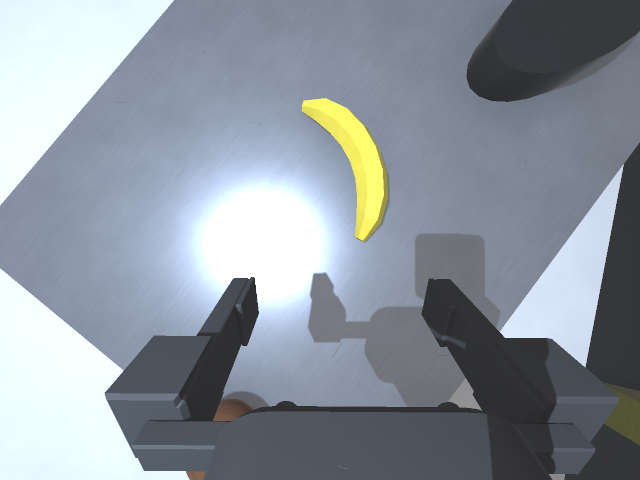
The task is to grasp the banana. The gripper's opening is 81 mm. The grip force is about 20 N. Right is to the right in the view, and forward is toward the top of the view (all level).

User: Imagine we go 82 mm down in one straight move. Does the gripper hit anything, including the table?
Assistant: No
